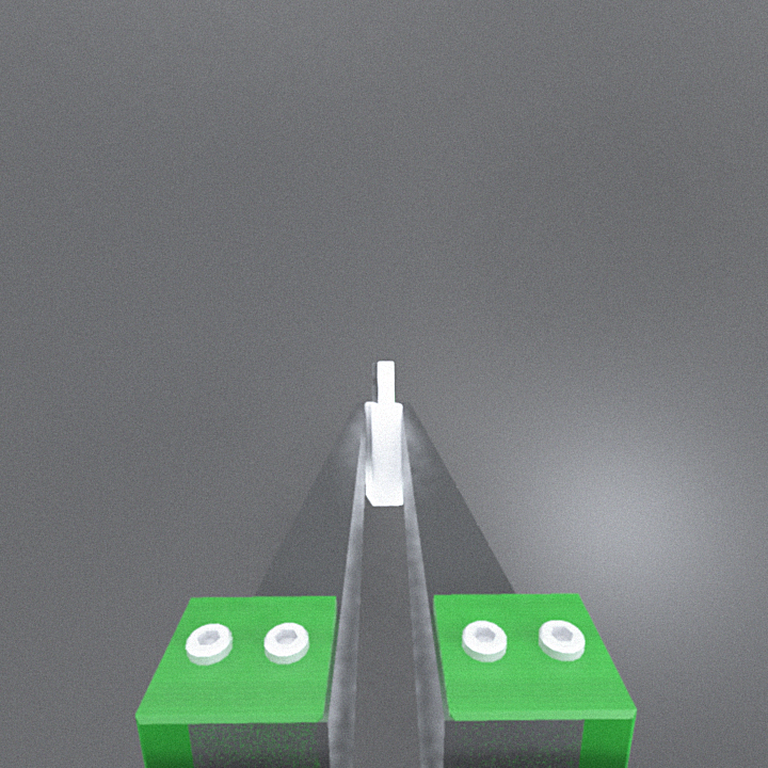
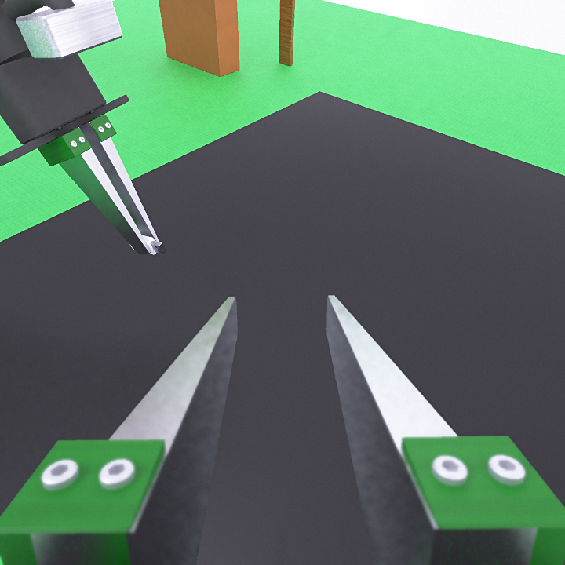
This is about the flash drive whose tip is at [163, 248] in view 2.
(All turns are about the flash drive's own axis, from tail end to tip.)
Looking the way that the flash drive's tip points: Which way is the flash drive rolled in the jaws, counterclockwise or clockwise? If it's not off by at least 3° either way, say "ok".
clockwise

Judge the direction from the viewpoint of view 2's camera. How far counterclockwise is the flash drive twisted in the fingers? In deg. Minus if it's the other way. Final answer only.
9

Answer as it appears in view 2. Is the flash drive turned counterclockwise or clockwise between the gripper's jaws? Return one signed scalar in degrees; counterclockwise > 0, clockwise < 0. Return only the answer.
9
